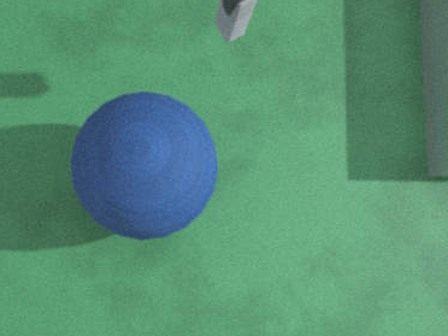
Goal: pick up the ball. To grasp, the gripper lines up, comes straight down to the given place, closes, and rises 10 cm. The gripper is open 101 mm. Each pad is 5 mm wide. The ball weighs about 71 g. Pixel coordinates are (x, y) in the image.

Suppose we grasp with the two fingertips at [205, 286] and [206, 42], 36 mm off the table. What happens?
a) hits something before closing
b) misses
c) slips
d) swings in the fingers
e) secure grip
c
